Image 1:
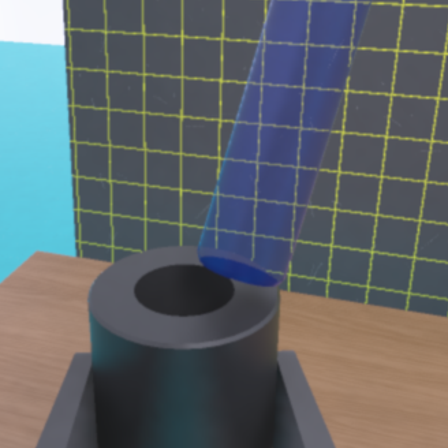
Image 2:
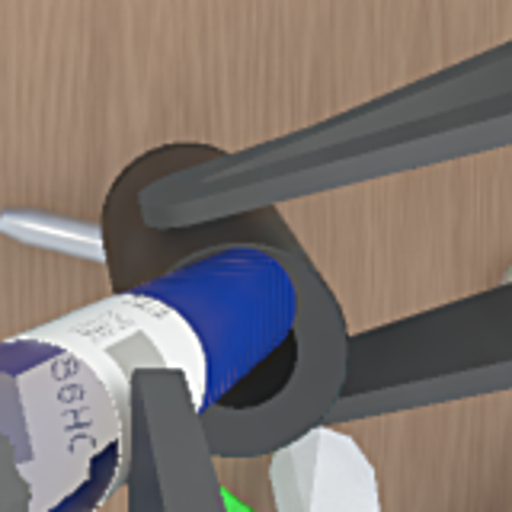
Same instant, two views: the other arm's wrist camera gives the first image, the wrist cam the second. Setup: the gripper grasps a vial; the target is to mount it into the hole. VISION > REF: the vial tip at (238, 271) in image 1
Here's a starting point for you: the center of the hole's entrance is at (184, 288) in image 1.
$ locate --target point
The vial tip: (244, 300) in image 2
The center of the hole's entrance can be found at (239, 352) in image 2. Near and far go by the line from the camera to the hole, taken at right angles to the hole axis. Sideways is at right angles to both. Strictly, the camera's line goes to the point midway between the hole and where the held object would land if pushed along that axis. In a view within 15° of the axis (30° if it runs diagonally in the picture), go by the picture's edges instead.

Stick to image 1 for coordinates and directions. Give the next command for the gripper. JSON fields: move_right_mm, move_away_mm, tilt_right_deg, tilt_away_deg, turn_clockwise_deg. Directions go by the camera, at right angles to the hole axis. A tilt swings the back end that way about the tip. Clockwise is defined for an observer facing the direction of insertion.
{"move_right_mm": -7.0, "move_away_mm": 1.8, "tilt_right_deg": -16, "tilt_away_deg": -15, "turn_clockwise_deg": 0}
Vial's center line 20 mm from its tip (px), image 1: (285, 117)
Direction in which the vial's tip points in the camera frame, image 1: [-0.28, 0.95, 0.10]
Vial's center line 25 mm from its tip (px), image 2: (201, 327)
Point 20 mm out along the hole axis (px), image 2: (270, 423)
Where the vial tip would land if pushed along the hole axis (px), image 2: (239, 290)
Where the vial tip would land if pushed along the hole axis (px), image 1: (238, 296)
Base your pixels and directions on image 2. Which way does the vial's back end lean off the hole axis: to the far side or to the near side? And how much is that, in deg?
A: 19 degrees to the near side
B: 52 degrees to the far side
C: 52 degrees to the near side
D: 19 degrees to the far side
A
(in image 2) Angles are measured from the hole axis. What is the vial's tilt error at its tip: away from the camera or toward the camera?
The tip is off by 19° away from the camera.
